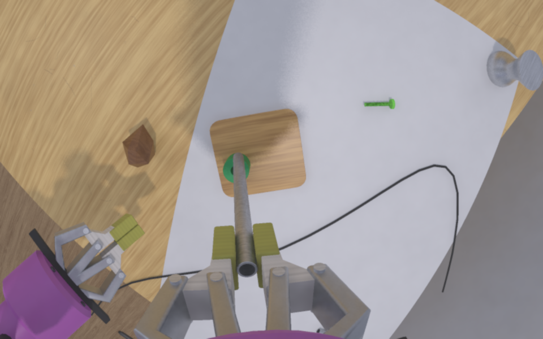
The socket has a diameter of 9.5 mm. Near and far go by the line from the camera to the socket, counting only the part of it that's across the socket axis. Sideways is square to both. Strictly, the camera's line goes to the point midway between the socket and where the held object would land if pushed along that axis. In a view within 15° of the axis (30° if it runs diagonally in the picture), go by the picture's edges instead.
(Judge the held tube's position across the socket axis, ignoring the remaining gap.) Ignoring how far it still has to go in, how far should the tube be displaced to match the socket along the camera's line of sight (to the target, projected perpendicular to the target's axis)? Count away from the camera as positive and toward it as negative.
+15 mm

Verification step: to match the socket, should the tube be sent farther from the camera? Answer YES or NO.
YES

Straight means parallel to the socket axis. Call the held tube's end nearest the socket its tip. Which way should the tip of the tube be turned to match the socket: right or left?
Right

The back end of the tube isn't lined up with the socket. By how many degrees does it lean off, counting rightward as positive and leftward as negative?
+8°

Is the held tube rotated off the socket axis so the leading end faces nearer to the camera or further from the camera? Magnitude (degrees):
2° nearer
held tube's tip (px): [238, 157]
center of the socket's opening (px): [235, 170]
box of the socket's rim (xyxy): [230, 165, 241, 176]
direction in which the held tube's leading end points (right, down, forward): [-0.13, -0.36, 0.92]

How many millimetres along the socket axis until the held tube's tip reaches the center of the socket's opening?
Can't tell exactly at this size: about 0 to 27 mm. A closer look would settle it.
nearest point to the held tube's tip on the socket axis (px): [234, 174]
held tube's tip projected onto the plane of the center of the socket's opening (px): [239, 154]
